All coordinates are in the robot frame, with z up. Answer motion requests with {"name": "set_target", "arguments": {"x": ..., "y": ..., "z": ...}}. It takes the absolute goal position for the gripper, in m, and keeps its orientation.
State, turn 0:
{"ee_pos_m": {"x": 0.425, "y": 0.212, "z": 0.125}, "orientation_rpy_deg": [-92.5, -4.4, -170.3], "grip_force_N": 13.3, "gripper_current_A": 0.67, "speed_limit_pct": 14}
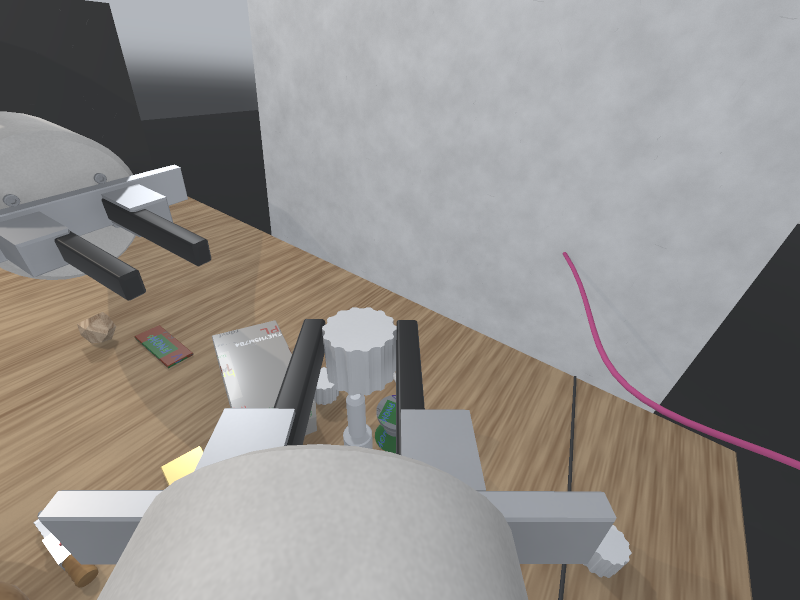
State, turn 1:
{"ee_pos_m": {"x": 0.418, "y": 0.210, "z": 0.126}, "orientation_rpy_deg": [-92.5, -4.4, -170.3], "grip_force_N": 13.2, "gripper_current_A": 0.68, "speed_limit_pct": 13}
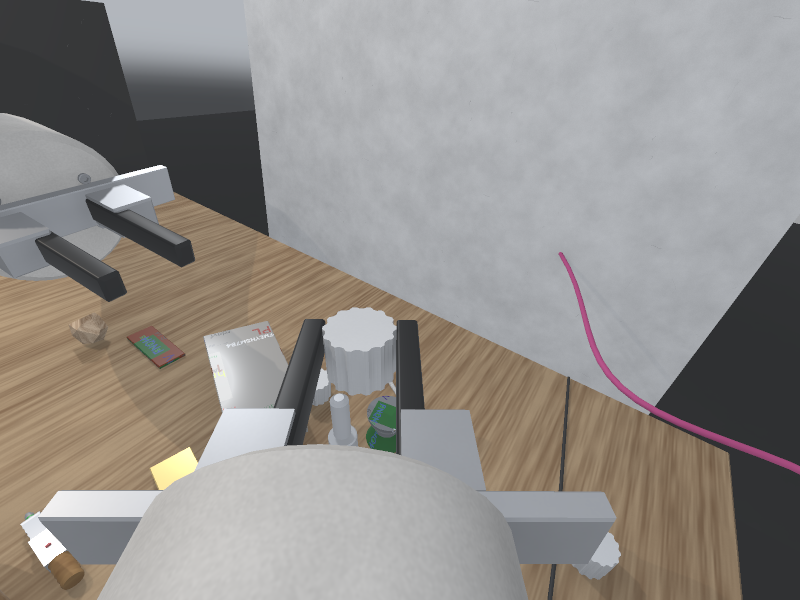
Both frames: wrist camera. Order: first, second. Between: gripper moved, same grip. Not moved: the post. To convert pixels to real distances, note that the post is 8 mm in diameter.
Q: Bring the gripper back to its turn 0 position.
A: {"name": "set_target", "arguments": {"x": 0.425, "y": 0.212, "z": 0.125}}
